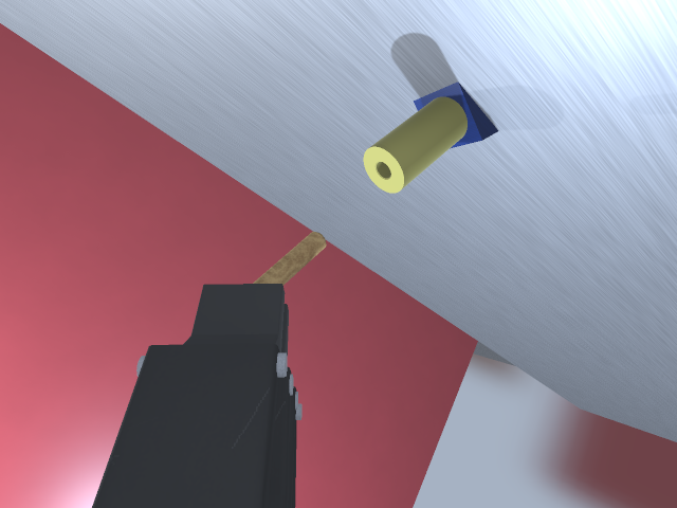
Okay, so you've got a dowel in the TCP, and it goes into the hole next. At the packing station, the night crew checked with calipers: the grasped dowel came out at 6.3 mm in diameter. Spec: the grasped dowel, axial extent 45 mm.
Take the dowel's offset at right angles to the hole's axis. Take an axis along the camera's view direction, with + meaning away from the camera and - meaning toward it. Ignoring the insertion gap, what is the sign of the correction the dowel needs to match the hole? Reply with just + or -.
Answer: +

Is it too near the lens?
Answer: Yes

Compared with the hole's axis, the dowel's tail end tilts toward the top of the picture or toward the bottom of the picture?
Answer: down
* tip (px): (320, 237)
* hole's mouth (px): (383, 170)
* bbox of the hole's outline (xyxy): [375, 162, 390, 179]
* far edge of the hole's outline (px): (378, 174)
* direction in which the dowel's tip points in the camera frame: [0.66, -0.62, 0.43]
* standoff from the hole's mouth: 3.56 cm
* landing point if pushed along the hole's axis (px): (393, 177)
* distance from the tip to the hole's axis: 0.47 cm
